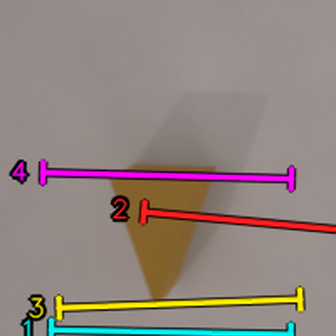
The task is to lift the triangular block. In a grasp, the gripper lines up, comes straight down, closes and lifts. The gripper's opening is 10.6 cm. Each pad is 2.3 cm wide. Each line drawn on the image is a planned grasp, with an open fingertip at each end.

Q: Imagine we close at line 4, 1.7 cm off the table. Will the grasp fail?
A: No
